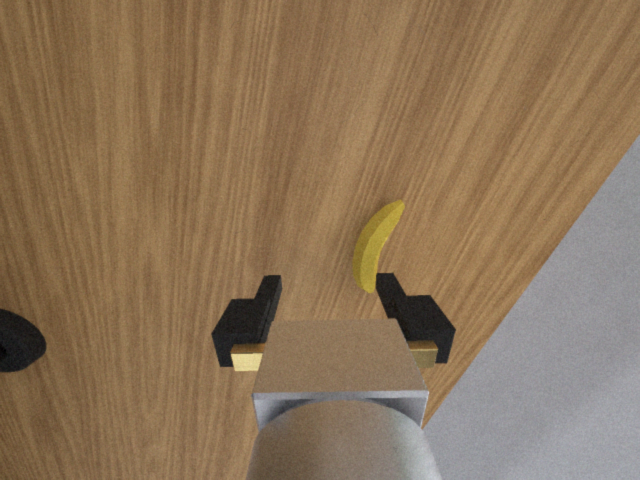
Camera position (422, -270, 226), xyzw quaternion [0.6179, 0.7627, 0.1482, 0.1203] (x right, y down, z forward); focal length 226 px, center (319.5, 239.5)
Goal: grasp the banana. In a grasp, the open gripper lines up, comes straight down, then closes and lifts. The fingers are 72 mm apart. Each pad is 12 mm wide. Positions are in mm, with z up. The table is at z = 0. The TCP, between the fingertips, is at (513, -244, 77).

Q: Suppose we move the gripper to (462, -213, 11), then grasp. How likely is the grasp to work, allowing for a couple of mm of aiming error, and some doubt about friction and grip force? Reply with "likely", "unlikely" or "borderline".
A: unlikely

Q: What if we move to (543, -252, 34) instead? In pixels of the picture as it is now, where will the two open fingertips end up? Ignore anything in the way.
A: (275, 282) and (348, 280)

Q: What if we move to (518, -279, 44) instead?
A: (247, 259) and (327, 258)

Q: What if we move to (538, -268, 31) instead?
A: (260, 273) and (333, 272)

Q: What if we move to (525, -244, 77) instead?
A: (279, 294) and (371, 292)

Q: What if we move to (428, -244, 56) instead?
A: (303, 167) and (404, 164)

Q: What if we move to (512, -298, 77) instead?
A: (210, 268) and (306, 266)

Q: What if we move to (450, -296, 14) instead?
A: (246, 175) and (325, 173)
